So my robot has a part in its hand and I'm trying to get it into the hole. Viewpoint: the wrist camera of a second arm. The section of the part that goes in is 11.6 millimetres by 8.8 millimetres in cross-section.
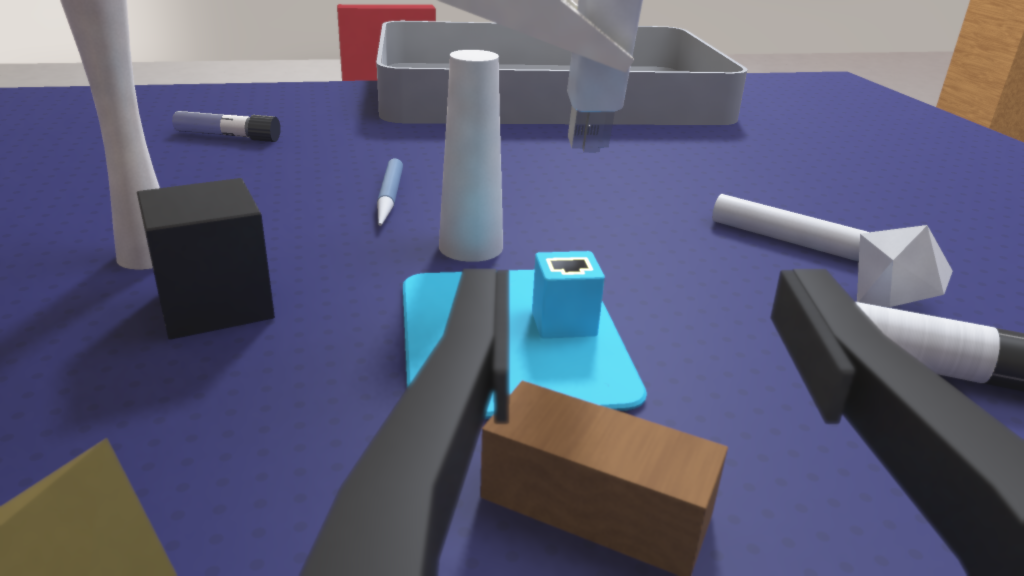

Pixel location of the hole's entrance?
(569,264)
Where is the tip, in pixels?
(588,142)
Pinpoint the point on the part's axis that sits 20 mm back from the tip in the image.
(596,84)
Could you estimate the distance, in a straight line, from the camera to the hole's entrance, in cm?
25.4 cm
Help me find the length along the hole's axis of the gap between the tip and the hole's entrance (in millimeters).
40.9
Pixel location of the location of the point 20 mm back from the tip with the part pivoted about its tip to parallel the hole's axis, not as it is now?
(594,77)
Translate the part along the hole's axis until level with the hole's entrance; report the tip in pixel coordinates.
(576,259)
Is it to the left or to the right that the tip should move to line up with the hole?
Left
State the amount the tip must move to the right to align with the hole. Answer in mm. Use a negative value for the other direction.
-2.4
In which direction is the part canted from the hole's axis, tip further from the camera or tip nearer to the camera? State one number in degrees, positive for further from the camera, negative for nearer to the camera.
16
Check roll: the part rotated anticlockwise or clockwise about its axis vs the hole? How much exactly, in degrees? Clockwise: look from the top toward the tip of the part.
0 deg
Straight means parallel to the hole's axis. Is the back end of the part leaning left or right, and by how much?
Right, 3°
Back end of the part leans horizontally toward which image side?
Right
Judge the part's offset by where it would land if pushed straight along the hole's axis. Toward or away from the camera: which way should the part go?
Toward the camera
